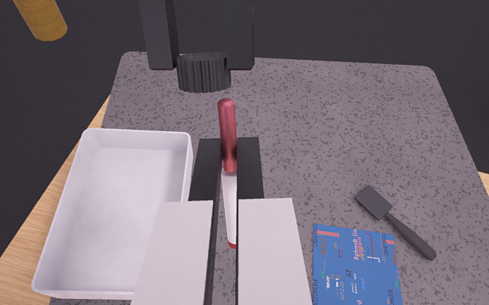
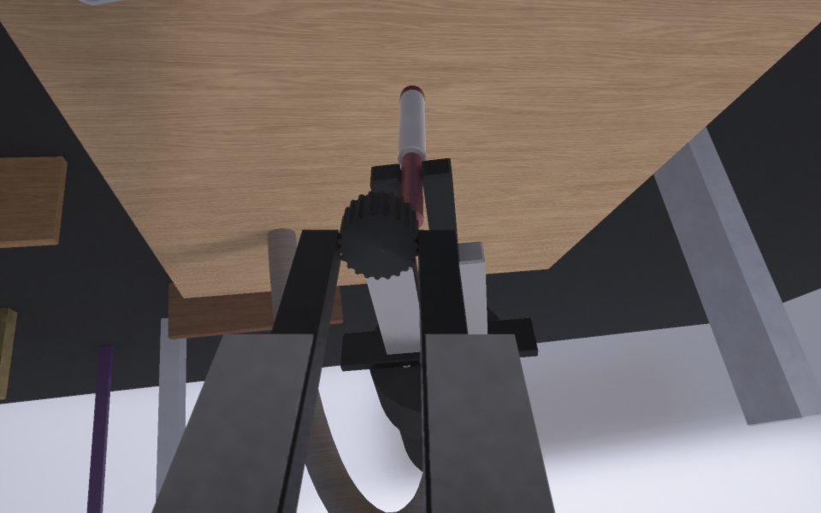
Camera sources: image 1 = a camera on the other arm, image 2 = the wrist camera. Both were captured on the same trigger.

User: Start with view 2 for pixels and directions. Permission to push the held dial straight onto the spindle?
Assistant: Not yet. Tilt the held dial's tail end 5.9° away from the camera, pivoting on its leading end. Move the held dial 10.6 mm right and 3.5 mm away from the camera. Then push it straight on.
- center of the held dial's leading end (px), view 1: (205, 86)
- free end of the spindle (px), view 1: (225, 99)
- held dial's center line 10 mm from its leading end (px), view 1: (203, 65)
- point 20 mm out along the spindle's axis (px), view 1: (222, 58)
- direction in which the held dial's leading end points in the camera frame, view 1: [0.02, 0.90, 0.44]
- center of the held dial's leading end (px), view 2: (380, 223)
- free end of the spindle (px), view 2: (411, 223)
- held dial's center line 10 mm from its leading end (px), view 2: (379, 240)
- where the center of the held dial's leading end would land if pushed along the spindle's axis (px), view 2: (381, 214)
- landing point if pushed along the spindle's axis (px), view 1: (206, 96)
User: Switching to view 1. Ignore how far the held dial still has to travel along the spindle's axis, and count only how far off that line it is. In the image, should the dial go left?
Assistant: No
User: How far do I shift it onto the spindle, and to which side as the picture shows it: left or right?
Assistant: 9.2 mm to the right
